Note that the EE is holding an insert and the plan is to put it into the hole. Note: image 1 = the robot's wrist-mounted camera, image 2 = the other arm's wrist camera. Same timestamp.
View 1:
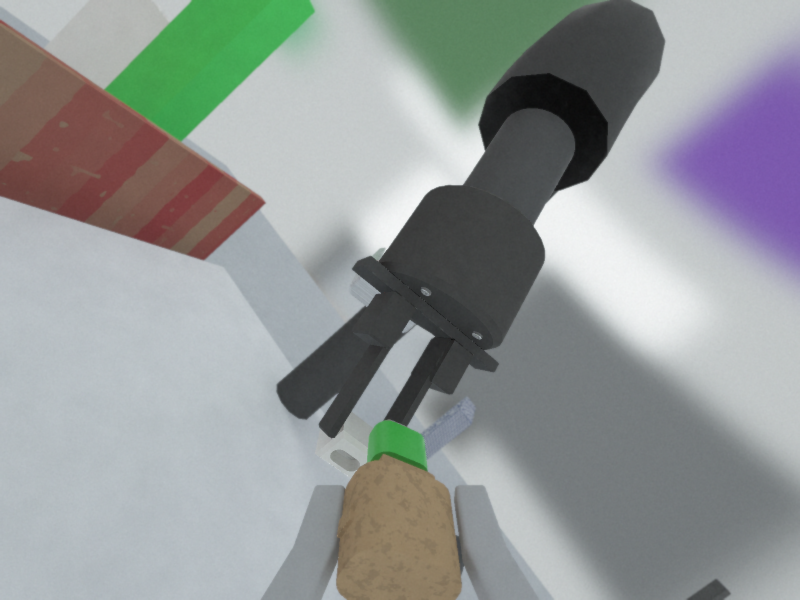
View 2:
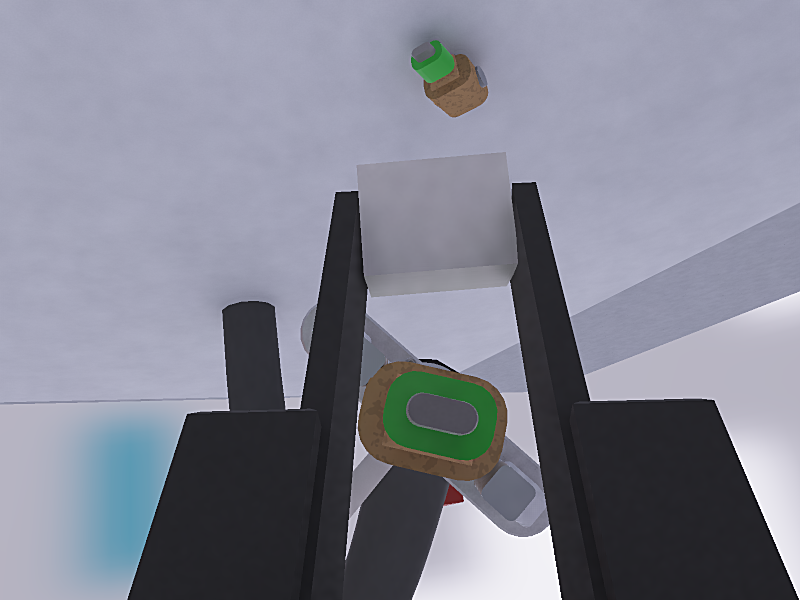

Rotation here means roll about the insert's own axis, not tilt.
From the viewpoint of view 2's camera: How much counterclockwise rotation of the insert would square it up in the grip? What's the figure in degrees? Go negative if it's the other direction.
-29
